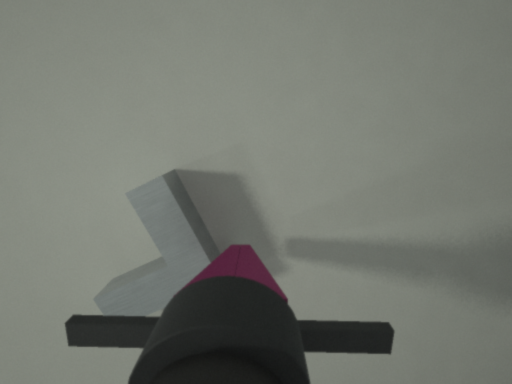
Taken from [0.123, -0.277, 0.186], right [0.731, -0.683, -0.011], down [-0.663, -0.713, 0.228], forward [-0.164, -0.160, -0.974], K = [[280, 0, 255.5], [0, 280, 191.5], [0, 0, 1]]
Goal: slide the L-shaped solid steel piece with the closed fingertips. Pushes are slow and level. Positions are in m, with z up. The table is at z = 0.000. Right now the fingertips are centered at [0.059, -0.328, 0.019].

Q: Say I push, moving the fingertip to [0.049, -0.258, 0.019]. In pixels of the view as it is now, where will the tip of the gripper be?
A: [150, 187]

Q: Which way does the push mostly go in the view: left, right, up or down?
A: left

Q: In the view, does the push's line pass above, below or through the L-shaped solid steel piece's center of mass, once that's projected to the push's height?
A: Above it

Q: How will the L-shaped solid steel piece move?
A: It slides, and turns counterclockwise by about 20° (seen from above).
